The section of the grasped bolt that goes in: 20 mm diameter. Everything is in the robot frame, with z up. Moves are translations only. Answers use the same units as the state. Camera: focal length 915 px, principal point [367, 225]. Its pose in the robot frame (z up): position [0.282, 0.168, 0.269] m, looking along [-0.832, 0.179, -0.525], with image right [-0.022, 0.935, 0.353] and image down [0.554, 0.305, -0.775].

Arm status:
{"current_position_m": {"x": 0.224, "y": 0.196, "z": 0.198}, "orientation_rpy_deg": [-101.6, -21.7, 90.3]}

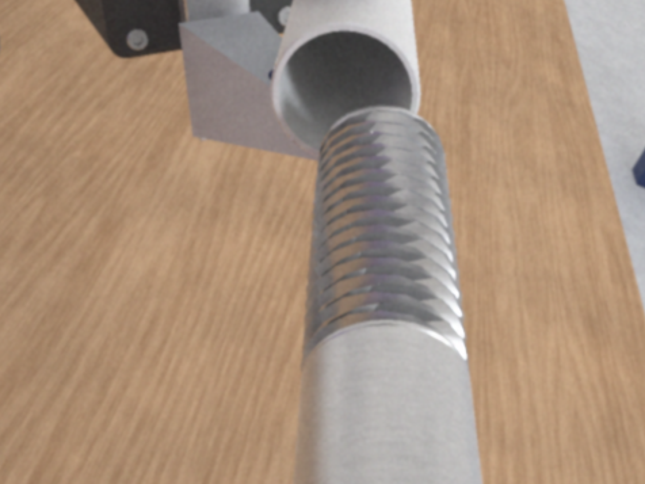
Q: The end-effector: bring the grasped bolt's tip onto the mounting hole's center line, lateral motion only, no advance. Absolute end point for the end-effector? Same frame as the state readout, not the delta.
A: {"x": 0.223, "y": 0.188, "z": 0.204}
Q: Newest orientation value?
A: [-101.6, -21.7, 90.3]
